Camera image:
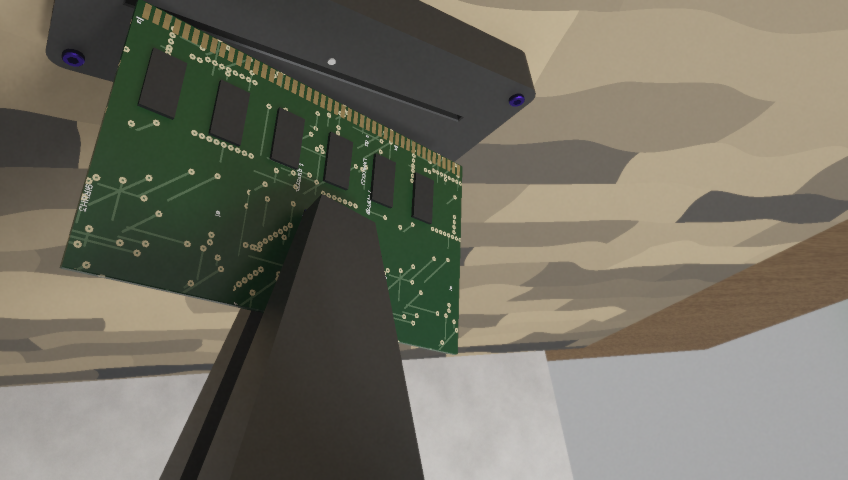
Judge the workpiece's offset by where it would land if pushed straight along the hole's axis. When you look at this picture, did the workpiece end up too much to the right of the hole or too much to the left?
right
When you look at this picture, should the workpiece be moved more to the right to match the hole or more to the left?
left
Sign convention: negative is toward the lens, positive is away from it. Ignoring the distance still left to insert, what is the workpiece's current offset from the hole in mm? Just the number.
-1.6
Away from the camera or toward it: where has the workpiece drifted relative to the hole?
Toward it
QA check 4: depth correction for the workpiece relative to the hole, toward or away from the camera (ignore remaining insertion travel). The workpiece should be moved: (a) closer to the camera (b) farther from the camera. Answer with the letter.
b
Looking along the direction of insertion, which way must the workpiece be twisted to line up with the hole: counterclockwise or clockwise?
counterclockwise
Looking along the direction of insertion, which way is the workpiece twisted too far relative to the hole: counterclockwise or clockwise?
clockwise
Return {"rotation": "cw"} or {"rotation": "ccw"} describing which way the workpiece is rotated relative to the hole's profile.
{"rotation": "cw"}
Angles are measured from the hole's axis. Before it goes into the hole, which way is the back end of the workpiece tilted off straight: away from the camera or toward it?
The back end is tilted 4° away from the camera.
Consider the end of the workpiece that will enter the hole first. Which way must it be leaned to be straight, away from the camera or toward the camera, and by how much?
Away from the camera, 4°
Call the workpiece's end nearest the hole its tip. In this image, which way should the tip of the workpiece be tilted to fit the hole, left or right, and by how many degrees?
Left, 10 degrees
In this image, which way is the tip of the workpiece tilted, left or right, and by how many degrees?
Right, 10 degrees
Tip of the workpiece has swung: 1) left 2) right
2
